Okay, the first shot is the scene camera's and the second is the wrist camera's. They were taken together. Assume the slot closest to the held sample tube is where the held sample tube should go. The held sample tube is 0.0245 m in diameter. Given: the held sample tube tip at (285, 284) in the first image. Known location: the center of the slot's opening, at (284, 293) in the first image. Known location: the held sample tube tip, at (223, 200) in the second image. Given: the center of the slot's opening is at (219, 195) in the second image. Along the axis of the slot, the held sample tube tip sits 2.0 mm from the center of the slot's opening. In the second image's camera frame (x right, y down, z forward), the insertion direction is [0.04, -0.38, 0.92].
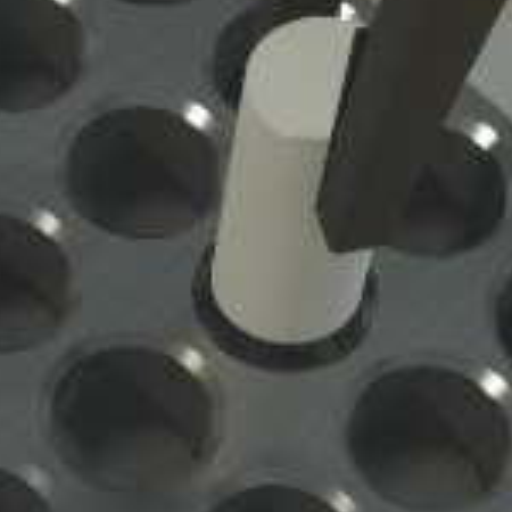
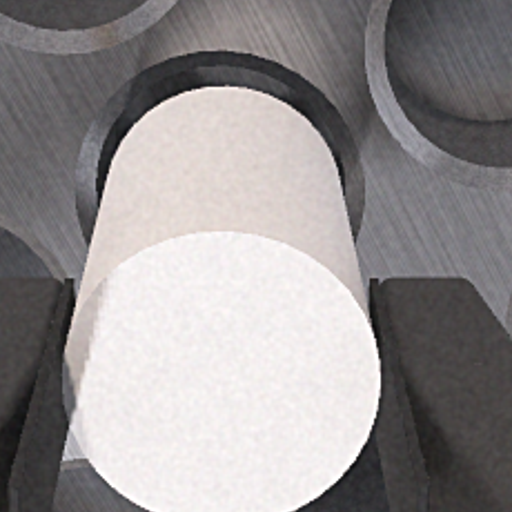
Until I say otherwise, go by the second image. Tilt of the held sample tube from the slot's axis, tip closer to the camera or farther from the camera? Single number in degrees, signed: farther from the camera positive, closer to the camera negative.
1
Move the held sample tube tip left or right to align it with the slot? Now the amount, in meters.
left, 0.001 m
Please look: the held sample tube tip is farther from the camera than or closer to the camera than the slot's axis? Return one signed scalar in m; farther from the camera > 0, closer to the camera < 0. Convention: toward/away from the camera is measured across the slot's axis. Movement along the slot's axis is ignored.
0.000
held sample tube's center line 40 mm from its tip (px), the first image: (320, 125)
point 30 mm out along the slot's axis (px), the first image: (312, 184)
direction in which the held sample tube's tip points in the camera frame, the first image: [0.02, 0.43, 0.90]
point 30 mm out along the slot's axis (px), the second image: (203, 290)
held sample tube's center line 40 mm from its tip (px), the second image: (221, 338)
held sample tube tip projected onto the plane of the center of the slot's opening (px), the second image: (224, 195)
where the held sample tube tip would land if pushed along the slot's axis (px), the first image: (283, 291)
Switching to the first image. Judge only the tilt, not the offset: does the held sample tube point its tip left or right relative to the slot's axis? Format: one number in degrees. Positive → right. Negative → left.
1
